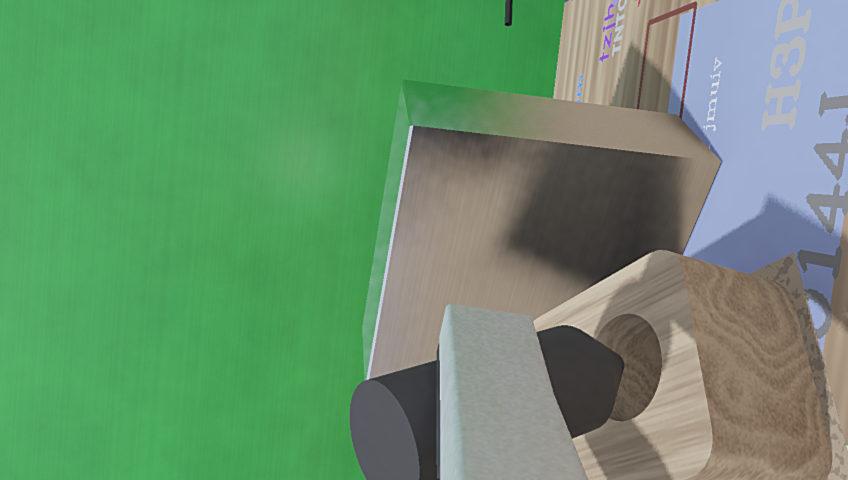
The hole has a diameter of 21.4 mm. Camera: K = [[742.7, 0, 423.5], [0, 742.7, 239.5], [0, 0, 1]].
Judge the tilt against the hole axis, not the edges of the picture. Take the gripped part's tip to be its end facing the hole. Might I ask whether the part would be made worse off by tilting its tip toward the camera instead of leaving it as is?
No
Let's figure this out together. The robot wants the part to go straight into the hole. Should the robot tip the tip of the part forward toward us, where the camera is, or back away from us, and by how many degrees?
Forward toward us, 9.9 degrees.
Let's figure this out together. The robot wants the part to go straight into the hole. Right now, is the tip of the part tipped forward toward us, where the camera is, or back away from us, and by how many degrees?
Back away from us, 9.9 degrees.
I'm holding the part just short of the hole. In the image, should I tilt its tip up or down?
Down
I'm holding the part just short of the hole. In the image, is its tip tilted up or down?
Up
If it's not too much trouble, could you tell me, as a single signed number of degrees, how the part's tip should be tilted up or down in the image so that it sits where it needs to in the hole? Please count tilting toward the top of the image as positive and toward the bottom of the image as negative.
-20.5°
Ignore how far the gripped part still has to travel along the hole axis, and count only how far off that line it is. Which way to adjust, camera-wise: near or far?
Near.
